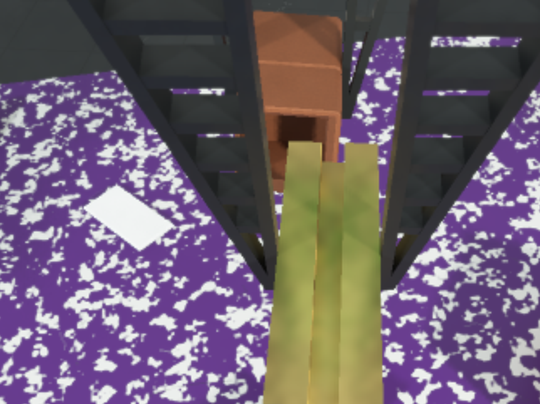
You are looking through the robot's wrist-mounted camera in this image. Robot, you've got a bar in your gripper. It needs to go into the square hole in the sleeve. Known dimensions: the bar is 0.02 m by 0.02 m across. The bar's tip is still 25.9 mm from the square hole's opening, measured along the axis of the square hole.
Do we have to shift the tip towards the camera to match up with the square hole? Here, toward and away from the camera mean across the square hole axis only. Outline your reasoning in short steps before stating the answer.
Tip at (333, 177), square hole at (286, 153)
Gap along the axis ≈ 25.9 mm
Pushed straight in, it lands at (333, 114)
Its miss has a component of 41.0 px towards the camera
Scale that way ≈ 3.21 px/mm
Offset = 41.0 / 3.21 = 12.8 mm
So: No

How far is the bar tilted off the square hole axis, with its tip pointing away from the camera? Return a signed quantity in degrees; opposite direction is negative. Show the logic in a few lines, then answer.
Tip at (333, 177)
50 mm back along its center line: (326, 347)
If it were straight, that would be at (330, 339)
The difference has a component of 8.0 px away from the camera
At about 3.42 px/mm, that's 8.0 / 3.42 = 2.3 mm
Its tail end leans asin(2.3 / 50) = 3° that way, so its tip points towards the camera
So: -3

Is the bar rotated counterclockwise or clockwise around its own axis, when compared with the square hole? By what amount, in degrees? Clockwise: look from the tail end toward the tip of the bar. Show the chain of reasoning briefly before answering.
Across its tip, its midline runs from (290, 176) to (375, 177)
Matched to the square hole, that would run from (290, 173) to (375, 180)
So it's rolled about 4° counterclockwise
So: 4 degrees counterclockwise

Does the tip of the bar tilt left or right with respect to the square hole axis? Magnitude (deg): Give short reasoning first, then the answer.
Tip at (333, 177)
50 mm back along its center line: (326, 347)
If it were straight, that would be at (330, 339)
The difference has a component of 3.6 px left
At about 5.25 px/mm, that's 3.6 / 5.25 = 0.7 mm
Its tail end leans asin(0.7 / 50) = 1° that way, so its tip points right
So: 1 degree right
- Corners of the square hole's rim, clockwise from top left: (246, 117), (328, 122), (323, 186), (247, 181)
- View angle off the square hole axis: 36 degrees
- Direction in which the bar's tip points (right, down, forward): [0.03, -0.75, 0.66]
